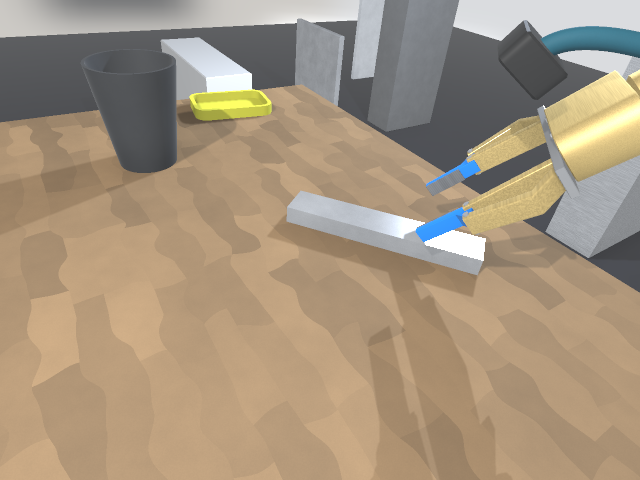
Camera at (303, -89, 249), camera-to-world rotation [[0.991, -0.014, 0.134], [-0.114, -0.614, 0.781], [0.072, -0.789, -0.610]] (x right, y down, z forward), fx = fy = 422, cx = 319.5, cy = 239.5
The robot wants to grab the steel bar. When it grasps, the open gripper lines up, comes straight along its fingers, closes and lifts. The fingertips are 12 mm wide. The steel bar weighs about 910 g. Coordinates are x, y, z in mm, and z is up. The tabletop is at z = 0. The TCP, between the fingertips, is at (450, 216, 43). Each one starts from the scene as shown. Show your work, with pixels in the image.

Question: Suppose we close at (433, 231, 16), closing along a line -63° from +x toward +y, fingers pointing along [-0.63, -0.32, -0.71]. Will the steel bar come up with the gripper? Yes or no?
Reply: Open fingertips: (373, 206) and (423, 245)
Their height above the table: 16 mm
Way in: a finger hits the steel bar at (436, 245).
Answer: No

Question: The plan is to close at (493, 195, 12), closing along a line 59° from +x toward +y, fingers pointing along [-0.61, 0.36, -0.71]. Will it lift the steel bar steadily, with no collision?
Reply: Open fingertips: (463, 273) and (474, 230)
Their height above the table: 12 mm
Way in: clear.
The fingers overlap it by 13 mm from their tips.
Width at the pads: 35 mm
Once gripped, the pads press on it head-on.
Weight: about 910 g
Center of mass: (382, 229)
That's more twist than the pads can resist.
Answer: No.

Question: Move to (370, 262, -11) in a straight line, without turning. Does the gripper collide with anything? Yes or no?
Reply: Path of the gripper's tip: (425, 210) to (327, 228)
Height above the table: 43 mm to -11 mm
After 77 mm, a finger hits the table at (364, 207).
Answer: Yes

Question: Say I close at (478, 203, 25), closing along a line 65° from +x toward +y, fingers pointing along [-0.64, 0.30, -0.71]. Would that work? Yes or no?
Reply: Open fingertips: (450, 257) and (457, 214)
Their height above the table: 25 mm
Way in: clear.
Between the pads: nothing. They close 5 mm short of it.
Answer: No
